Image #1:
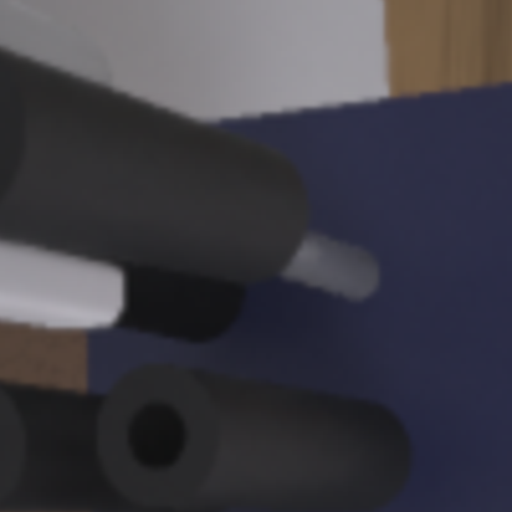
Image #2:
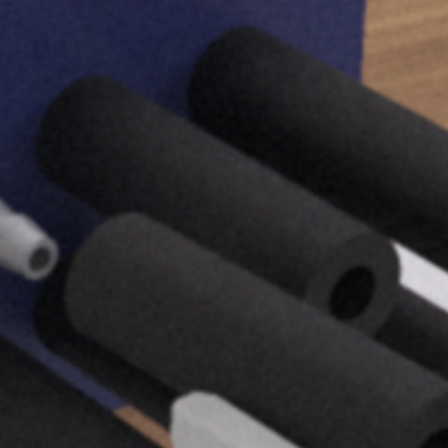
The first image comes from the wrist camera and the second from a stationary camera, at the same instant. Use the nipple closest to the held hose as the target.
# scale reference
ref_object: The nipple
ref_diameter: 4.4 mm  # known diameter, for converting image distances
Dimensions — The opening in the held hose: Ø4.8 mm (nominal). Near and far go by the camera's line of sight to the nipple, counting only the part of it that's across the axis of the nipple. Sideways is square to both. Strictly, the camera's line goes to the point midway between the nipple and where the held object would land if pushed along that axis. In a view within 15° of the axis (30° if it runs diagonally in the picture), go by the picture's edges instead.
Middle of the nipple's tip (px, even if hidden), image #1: (273, 245)
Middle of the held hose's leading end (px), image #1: (249, 213)
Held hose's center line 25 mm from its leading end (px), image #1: (43, 156)
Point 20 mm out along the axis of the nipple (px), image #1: (132, 195)
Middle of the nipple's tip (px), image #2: (40, 259)
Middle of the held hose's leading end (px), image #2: (112, 273)
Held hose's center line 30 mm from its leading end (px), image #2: (399, 437)
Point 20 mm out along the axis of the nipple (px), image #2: (204, 367)
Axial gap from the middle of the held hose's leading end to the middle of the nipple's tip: 10 mm
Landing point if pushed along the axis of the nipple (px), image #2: (36, 224)
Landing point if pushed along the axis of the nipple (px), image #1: (309, 236)
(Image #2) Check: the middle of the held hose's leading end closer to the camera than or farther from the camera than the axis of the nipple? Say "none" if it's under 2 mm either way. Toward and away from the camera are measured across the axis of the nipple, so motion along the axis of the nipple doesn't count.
Closer
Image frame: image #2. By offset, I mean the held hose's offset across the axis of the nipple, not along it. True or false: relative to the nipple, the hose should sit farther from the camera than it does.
True
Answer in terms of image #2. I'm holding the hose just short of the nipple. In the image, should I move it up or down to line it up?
down
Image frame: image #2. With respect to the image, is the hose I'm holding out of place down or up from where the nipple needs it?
up
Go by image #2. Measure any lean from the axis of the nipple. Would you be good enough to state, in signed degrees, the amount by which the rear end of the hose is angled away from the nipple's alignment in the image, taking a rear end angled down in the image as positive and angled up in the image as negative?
-2°
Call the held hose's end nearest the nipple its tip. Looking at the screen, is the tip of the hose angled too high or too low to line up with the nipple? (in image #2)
Too low
